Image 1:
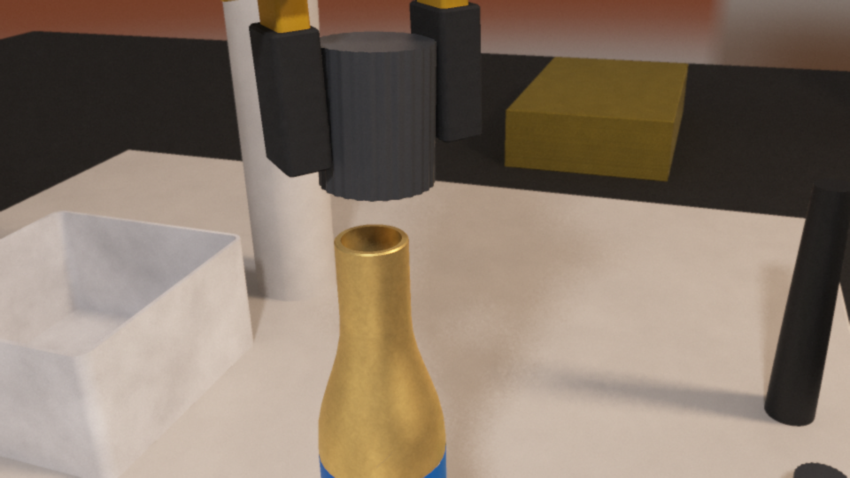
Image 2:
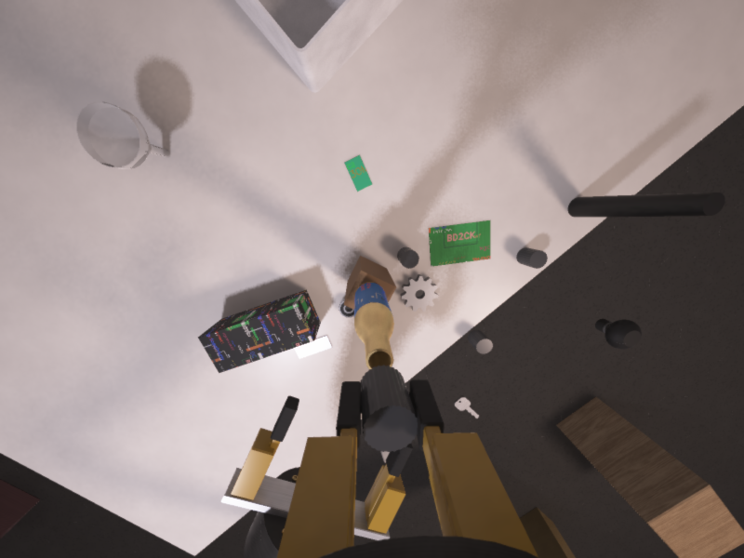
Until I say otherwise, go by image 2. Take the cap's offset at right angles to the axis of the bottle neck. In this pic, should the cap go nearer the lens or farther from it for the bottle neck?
Nearer
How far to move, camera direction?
5 mm toward the camera.
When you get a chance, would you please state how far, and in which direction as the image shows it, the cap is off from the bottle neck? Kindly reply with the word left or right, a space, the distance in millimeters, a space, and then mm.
left 1 mm
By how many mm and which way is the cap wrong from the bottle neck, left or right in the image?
1 mm left
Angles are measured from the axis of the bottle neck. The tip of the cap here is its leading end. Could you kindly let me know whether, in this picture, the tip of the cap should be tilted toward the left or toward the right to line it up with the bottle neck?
The tip should be tilted toward the right.
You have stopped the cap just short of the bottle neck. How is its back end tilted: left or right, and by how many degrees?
Right, 2°
